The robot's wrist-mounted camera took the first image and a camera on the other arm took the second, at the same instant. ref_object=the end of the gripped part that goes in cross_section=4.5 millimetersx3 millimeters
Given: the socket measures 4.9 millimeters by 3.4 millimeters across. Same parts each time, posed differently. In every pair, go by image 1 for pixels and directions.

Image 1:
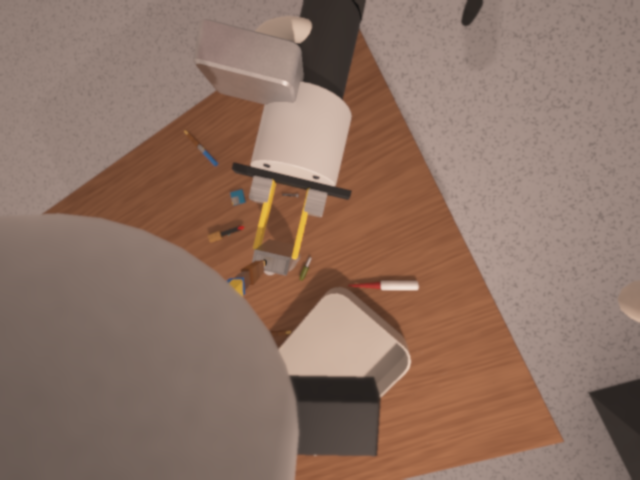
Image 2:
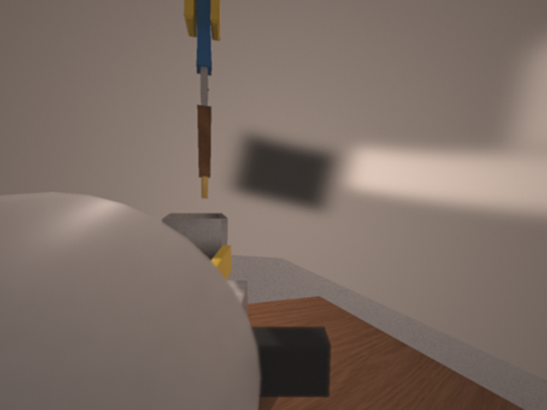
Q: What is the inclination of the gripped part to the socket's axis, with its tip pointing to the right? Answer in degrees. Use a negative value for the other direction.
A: -1
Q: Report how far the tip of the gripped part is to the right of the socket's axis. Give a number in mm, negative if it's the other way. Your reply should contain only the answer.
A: 0.5
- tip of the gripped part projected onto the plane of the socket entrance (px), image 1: (265, 261)

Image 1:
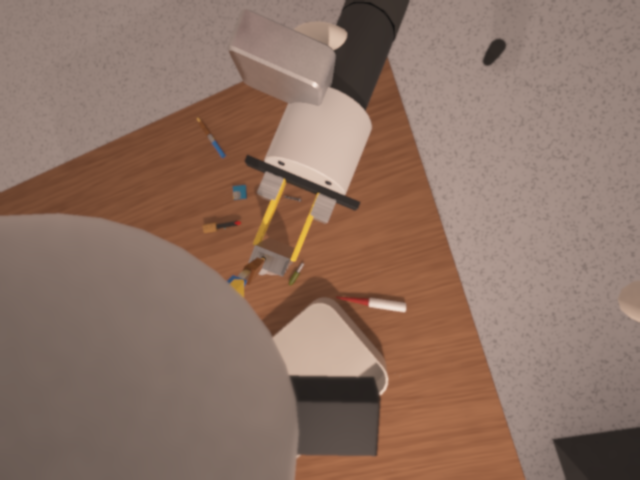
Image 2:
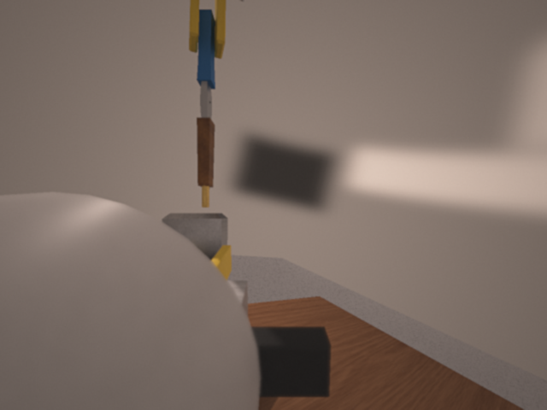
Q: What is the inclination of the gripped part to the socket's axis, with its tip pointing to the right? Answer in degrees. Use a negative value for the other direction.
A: 0
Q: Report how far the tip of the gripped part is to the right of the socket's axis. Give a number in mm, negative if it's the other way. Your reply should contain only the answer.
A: 0.1
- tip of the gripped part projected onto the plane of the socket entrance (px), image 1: (263, 260)

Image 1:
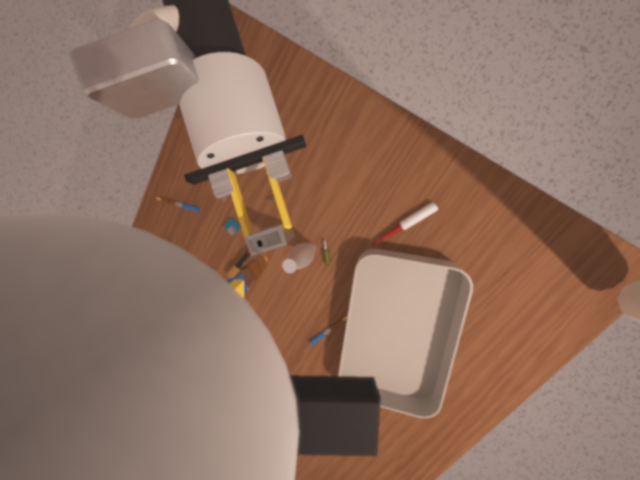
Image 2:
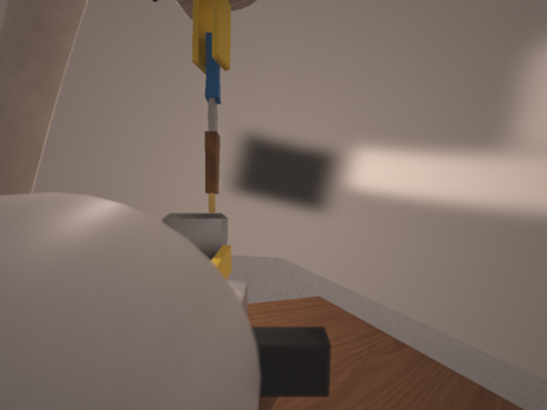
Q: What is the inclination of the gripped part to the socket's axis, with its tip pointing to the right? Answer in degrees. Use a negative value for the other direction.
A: 0
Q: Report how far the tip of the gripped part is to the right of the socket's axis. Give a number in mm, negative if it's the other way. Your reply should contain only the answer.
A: 3.1
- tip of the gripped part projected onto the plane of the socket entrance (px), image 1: (264, 258)
